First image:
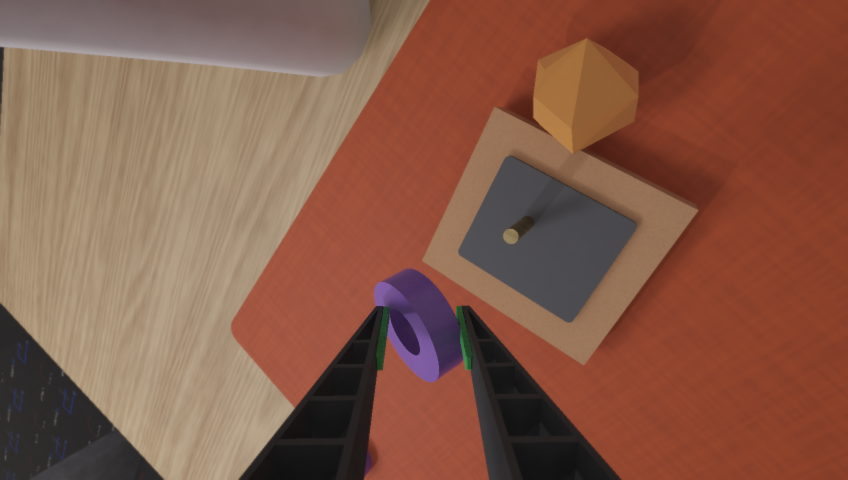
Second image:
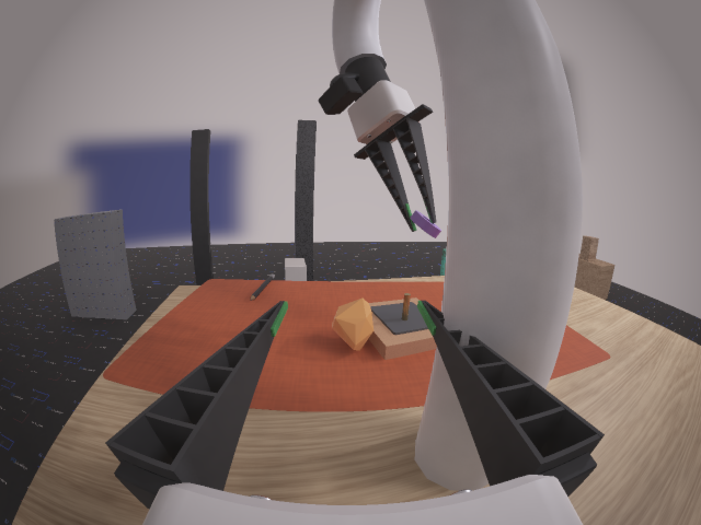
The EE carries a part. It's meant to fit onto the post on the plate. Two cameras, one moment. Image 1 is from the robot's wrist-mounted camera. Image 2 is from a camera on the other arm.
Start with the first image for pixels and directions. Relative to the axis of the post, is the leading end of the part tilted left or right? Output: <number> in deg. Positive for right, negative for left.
29

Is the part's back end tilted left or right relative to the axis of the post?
left

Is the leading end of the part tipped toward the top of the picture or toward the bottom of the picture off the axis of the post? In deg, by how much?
16 deg up

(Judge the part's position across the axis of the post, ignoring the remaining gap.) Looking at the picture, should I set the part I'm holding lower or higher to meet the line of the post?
higher

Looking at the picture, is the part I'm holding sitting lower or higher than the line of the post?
lower

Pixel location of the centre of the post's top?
(510, 236)

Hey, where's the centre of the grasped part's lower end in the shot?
(430, 316)

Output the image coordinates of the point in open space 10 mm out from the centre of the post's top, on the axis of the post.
(505, 241)

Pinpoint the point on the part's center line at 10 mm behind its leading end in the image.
(406, 330)

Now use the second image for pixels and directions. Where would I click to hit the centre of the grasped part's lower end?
(422, 227)

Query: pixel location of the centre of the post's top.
(407, 294)

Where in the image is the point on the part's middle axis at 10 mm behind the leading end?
(428, 221)

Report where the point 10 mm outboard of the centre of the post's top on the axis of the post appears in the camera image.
(408, 286)

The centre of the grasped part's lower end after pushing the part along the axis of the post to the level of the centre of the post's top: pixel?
(416, 293)

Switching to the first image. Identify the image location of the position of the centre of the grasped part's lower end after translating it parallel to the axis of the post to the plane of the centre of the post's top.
(498, 256)

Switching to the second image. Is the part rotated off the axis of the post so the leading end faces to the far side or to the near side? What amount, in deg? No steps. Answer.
2 deg to the far side
